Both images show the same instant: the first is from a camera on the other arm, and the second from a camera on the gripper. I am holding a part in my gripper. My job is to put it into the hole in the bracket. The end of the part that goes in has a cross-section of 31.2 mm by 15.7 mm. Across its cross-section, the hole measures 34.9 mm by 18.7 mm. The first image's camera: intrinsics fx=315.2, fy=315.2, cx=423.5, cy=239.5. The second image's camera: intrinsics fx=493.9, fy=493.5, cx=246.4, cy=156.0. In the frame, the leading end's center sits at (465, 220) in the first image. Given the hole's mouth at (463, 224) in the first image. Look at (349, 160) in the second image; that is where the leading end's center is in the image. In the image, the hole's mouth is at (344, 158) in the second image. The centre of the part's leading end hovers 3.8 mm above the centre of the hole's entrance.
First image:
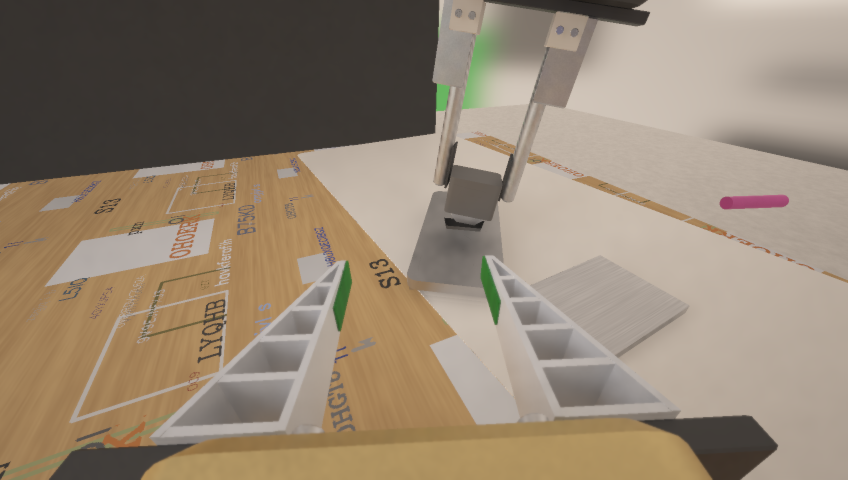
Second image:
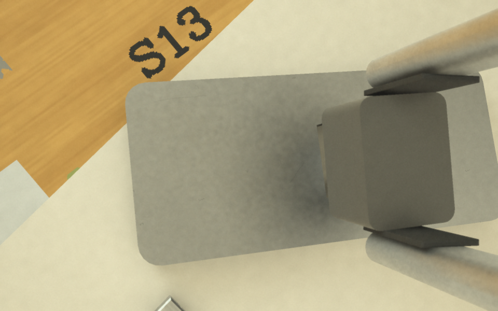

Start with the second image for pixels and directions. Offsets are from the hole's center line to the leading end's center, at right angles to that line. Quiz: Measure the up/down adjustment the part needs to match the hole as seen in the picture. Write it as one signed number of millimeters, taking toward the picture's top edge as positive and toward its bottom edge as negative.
+1.0 mm

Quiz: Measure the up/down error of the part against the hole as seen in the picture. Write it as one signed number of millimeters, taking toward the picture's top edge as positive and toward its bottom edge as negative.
-1.0 mm

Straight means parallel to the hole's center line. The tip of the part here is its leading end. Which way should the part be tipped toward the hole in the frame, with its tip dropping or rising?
dropping

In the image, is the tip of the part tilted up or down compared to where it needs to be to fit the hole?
up

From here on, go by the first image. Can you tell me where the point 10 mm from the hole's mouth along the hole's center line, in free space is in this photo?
(464, 214)

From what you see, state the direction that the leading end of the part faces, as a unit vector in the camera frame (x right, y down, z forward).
[-0.15, 0.82, 0.55]

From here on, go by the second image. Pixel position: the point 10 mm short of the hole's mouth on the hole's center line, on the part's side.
(355, 154)

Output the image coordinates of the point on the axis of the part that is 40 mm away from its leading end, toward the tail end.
(407, 160)

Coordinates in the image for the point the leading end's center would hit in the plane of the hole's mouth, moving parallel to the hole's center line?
(345, 161)

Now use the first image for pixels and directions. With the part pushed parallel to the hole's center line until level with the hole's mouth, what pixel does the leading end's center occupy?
(464, 224)

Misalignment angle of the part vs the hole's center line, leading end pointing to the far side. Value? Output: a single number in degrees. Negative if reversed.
0

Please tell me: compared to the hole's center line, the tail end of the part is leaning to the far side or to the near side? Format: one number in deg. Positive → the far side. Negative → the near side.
0

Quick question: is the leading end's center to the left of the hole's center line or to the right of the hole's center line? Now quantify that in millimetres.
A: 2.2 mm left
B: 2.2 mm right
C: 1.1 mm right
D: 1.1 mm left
C

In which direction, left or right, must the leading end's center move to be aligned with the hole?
Left
